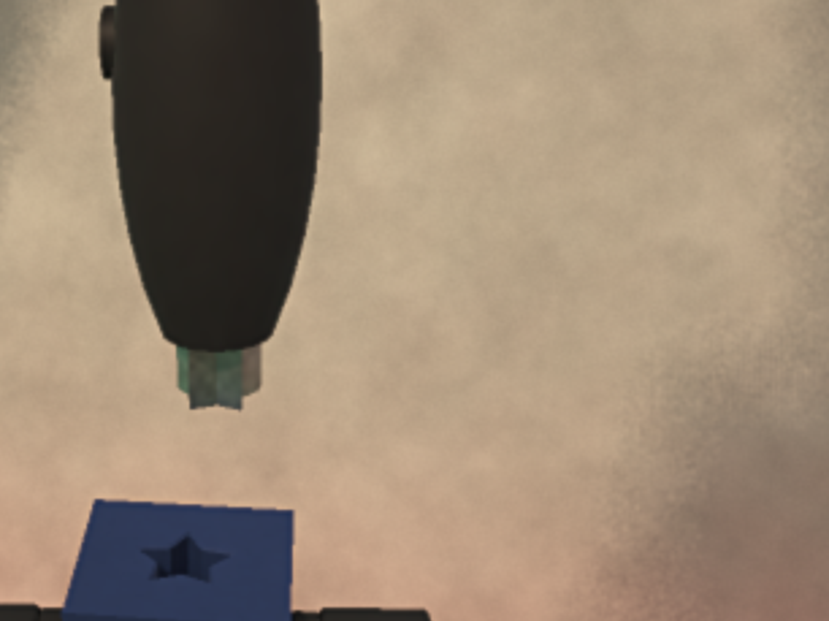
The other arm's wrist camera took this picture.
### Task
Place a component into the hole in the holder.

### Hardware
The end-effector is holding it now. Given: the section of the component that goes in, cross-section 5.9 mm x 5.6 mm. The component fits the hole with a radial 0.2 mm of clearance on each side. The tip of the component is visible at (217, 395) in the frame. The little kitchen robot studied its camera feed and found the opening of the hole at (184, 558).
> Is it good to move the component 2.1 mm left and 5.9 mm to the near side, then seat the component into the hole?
Yes. It's already straight, so go ahead.
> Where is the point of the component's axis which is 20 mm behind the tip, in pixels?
(216, 110)
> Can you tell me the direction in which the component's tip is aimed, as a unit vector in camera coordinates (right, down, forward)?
[0.05, 0.89, 0.46]
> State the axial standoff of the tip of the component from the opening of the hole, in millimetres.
9.8 mm
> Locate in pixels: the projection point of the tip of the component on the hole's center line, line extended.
(186, 432)
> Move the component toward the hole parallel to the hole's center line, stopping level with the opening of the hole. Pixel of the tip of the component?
(214, 517)
